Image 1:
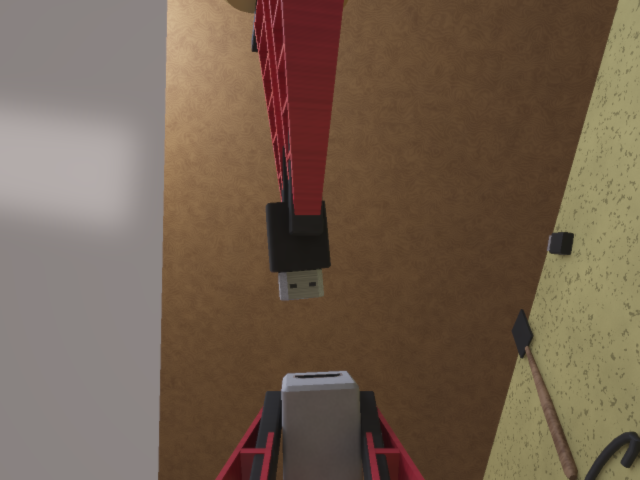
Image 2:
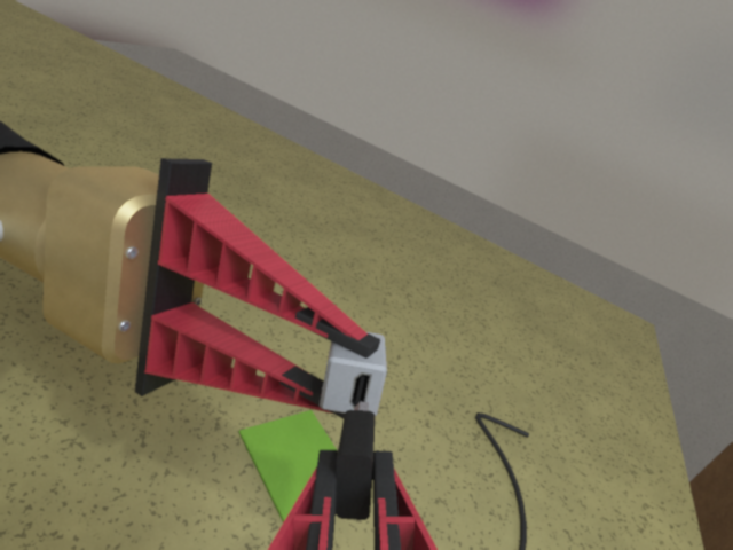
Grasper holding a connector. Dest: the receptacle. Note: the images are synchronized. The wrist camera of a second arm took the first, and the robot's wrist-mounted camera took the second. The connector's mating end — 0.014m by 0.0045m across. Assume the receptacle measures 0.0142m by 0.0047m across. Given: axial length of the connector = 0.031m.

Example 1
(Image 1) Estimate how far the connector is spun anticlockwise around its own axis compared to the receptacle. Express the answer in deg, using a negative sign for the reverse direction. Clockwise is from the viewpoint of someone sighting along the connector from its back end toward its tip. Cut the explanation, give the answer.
9

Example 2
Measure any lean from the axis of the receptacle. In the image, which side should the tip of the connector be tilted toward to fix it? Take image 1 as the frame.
Left
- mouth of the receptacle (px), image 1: (317, 376)
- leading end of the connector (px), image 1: (302, 298)
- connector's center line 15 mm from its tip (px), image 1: (298, 251)
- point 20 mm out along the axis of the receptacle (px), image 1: (316, 311)
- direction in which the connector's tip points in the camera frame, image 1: [0.08, 0.99, -0.07]
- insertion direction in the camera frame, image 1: [0.03, 0.99, -0.13]
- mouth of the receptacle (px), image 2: (360, 391)
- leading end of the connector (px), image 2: (361, 421)
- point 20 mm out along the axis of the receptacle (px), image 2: (358, 424)
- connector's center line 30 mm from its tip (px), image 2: (353, 486)
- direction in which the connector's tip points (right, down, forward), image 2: [0.05, -0.24, 0.97]
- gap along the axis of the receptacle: 24.2 mm
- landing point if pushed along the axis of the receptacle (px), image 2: (362, 381)
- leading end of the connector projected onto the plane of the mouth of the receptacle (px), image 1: (304, 376)

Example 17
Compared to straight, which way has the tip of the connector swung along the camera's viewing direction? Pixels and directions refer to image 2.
Away from the camera
